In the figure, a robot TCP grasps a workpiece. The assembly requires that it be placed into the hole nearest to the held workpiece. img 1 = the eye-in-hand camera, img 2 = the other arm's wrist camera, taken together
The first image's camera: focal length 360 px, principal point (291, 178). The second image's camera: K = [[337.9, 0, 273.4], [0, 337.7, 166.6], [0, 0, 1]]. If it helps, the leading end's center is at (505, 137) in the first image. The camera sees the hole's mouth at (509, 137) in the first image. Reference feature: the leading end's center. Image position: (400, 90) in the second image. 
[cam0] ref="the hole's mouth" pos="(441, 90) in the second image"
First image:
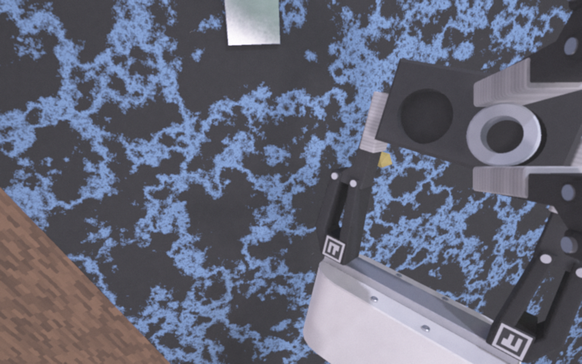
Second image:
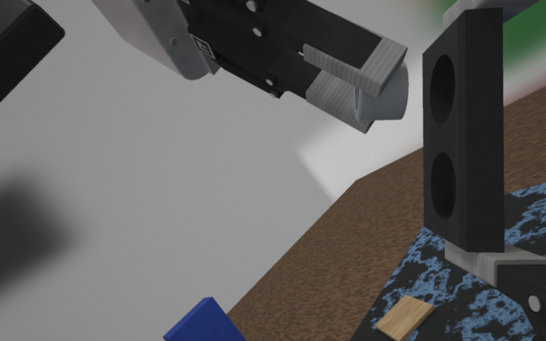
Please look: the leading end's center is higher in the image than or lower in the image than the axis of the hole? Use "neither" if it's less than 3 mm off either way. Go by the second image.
neither
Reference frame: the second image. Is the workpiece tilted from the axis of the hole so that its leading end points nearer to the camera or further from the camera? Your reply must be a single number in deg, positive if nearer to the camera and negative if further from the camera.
0
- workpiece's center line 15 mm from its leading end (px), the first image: (502, 135)
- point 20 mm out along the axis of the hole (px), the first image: (505, 134)
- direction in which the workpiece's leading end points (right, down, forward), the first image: [0.57, -0.04, 0.82]
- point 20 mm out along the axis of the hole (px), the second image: (396, 91)
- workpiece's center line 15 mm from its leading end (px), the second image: (367, 91)
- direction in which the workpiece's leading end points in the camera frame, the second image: [0.99, -0.01, -0.12]
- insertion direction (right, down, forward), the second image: [0.99, -0.01, -0.12]
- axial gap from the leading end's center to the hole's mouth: 18.1 mm
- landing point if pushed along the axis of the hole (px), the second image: (441, 89)
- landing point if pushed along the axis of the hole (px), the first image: (508, 139)
